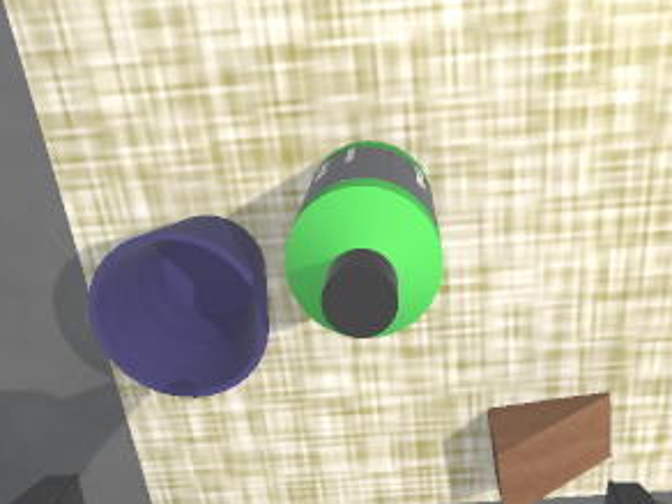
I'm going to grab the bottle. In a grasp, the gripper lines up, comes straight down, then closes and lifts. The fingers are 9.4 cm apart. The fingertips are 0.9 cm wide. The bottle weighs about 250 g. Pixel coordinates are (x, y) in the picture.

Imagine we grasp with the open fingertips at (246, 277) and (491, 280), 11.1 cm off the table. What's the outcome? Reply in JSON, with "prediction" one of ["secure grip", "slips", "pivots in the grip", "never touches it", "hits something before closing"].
{"prediction": "secure grip"}
